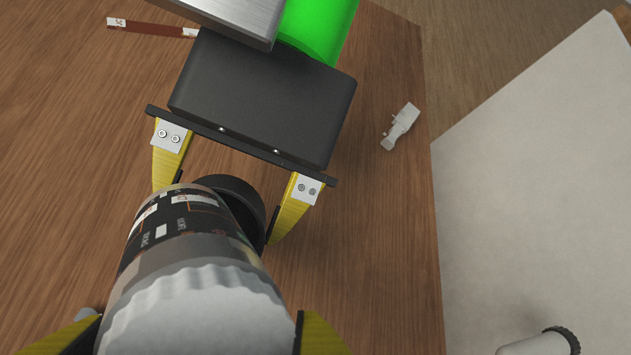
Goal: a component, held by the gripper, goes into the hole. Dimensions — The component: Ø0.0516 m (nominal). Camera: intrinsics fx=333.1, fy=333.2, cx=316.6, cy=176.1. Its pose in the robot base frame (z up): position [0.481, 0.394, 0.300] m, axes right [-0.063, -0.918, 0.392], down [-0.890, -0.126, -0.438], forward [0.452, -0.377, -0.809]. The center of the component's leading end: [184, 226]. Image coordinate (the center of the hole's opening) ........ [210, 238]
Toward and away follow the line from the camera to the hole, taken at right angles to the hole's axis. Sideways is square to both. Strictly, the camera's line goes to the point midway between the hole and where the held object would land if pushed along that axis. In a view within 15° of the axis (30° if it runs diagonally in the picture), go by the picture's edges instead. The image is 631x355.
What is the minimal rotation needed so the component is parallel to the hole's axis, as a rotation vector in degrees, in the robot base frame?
[-13, -3, -9]

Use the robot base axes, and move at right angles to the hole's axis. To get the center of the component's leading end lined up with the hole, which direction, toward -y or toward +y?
-y

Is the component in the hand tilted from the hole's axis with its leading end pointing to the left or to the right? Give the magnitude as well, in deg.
Left, 13 degrees

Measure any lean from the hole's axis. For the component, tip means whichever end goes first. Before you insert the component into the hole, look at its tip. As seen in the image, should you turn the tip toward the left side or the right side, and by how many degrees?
The right side, 13 degrees

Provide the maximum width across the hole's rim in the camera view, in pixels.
100 px

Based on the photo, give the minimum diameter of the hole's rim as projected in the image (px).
91 px

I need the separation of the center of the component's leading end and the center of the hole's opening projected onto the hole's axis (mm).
8 mm

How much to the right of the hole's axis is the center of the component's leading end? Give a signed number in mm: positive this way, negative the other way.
-16

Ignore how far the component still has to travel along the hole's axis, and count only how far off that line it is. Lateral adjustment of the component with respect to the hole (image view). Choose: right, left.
Right

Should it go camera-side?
No.

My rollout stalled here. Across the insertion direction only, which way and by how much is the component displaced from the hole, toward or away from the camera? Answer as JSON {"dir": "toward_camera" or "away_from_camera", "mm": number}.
{"dir": "toward_camera", "mm": 3}

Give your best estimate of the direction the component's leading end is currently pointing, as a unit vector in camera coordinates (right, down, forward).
[-0.40, -0.18, 0.90]

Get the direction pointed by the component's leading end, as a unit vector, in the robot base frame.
[0.59, 0.05, -0.81]

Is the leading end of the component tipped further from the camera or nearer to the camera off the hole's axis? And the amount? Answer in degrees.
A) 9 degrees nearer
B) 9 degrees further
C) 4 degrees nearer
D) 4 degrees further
B

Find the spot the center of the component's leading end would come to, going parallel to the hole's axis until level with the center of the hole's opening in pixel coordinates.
[188, 222]

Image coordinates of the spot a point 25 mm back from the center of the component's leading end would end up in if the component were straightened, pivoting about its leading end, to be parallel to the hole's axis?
[171, 243]

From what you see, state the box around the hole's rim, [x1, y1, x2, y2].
[159, 191, 259, 283]

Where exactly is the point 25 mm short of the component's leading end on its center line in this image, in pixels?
[186, 242]

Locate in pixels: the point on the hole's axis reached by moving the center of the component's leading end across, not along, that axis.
[208, 243]

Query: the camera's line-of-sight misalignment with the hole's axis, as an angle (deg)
23 degrees

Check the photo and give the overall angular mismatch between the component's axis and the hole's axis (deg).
16 degrees
